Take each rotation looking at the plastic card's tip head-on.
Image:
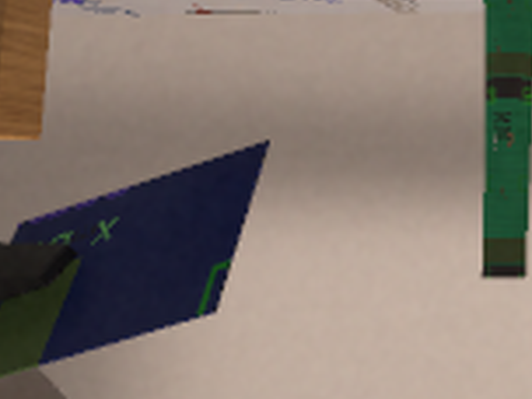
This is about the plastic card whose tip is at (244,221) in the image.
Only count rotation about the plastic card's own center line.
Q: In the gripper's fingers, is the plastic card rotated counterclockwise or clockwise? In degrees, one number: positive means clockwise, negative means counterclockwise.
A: -18
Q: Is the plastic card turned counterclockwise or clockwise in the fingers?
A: Counterclockwise
